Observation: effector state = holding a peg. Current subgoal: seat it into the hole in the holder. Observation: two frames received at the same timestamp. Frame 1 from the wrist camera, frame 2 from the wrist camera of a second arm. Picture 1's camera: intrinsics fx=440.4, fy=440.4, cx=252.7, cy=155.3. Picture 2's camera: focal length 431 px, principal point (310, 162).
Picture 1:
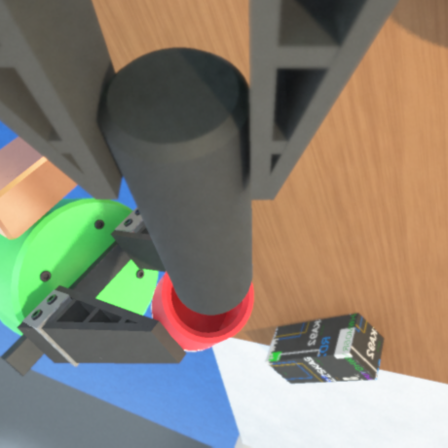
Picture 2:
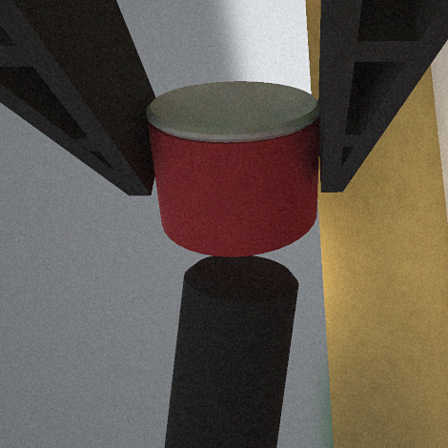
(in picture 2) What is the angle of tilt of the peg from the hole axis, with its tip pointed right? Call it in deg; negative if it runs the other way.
+10
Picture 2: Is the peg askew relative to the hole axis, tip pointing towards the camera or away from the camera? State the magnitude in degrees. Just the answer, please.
18° away
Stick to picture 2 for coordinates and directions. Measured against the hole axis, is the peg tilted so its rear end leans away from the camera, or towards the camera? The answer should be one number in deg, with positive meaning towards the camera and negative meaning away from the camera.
+18
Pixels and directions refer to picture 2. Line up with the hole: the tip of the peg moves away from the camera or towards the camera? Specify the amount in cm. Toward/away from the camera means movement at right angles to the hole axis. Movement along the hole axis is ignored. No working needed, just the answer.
0.30 cm away
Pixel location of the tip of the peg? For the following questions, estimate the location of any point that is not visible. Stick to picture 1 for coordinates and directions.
(213, 276)
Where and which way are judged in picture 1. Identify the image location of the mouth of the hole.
(209, 292)
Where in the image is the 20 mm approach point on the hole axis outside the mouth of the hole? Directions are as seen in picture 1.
(226, 278)
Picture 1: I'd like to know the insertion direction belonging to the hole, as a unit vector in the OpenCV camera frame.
[-0.34, 0.47, 0.82]
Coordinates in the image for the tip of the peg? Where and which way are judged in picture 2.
(243, 269)
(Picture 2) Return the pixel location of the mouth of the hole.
(241, 210)
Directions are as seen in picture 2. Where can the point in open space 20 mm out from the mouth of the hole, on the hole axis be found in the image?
(245, 284)
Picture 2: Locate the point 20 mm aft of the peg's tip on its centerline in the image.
(233, 355)
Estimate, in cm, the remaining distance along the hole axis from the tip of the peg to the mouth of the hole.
1.33 cm
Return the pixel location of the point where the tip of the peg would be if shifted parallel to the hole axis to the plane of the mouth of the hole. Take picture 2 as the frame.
(241, 217)
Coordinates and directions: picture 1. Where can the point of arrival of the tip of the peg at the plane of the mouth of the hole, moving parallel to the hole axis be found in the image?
(203, 285)
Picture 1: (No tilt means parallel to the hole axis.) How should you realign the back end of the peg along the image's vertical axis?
Tilt it down
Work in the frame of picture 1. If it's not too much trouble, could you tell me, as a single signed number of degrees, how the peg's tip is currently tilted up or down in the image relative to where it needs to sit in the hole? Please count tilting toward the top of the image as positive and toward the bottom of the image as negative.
-5°
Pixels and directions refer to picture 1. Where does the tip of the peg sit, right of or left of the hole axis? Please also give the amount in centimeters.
0.23 cm left
